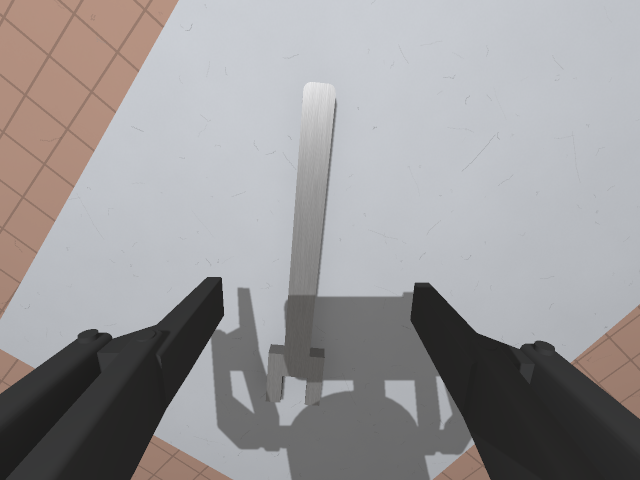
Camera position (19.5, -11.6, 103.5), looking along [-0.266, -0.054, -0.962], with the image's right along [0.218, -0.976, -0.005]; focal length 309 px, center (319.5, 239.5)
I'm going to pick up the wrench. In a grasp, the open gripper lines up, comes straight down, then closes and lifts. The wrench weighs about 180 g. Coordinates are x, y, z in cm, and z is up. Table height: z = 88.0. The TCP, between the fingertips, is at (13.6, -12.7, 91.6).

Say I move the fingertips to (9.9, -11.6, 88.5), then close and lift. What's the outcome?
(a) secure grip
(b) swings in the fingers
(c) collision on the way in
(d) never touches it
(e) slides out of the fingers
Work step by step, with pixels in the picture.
Open fingertips: (210, 327) and (356, 330)
Their height above the table: 0.5 cm
Way in: clear.
The fingers overlap it by 0.3 cm from their tips.
Width at the pads: 1.6 cm
Once gripped, the pads press on it head-on.
Weight: about 180 g
Center of mass: (303, 278), 3.0 cm horizontally from the middle of where it's gripped
The pads can hold that.
Answer: a

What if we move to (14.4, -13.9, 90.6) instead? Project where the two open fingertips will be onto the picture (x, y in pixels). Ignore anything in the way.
(257, 276) and (435, 281)

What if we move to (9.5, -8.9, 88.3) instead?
(163, 322) and (307, 326)

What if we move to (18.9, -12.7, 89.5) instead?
(254, 168) and (434, 173)
